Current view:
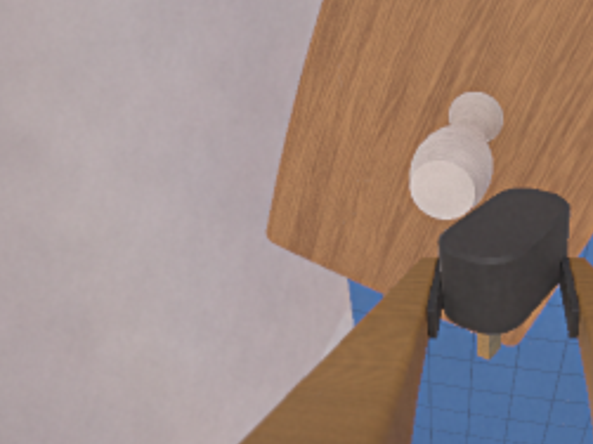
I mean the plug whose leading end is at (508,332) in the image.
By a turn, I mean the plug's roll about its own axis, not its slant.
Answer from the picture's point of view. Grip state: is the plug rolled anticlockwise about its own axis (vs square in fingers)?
No

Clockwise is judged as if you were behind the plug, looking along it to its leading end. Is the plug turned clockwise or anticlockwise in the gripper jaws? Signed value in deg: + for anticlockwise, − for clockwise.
-31

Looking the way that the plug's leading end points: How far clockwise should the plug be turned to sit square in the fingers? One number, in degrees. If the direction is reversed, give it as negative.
-31

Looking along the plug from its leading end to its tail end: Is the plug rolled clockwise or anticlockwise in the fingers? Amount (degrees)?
31 degrees anticlockwise
